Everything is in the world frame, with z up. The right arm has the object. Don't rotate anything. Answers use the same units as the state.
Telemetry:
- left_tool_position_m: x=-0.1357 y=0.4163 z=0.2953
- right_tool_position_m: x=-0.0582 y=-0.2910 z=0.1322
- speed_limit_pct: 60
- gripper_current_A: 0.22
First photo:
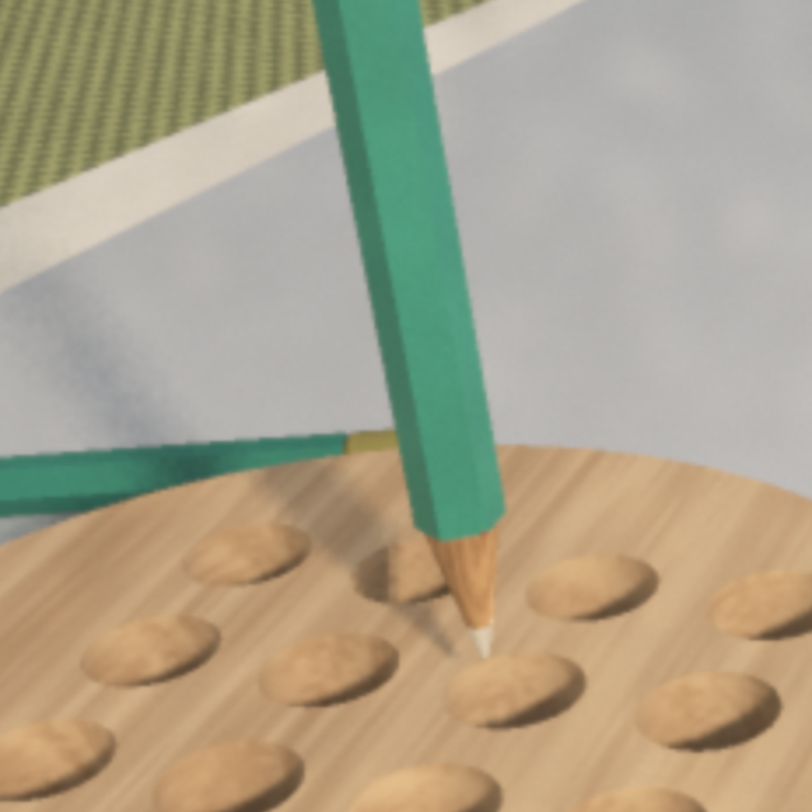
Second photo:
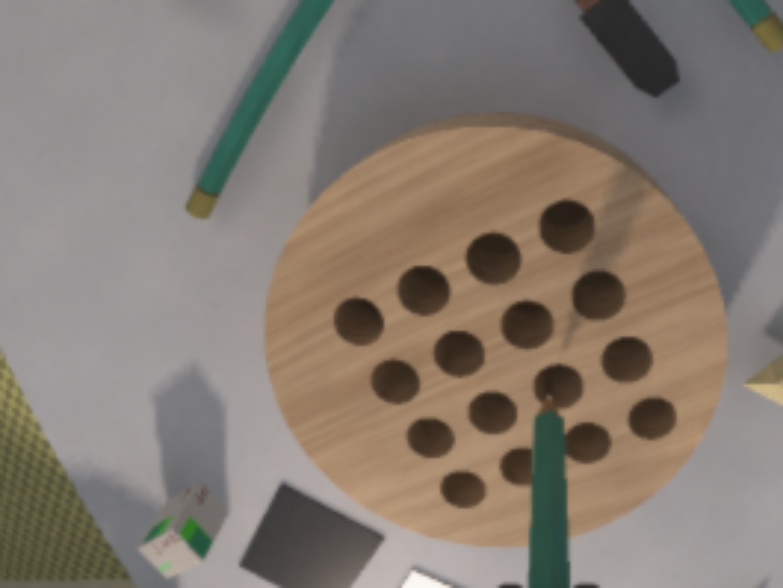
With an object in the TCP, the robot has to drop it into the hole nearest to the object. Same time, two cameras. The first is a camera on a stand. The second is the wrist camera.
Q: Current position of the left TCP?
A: x=-0.1357 y=0.4163 z=0.2953

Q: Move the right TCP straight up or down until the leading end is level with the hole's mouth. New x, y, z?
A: x=-0.0582 y=-0.2910 z=0.1260

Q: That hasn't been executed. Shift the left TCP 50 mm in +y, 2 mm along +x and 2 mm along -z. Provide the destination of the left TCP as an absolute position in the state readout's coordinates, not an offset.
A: x=-0.1337 y=0.4663 z=0.2933
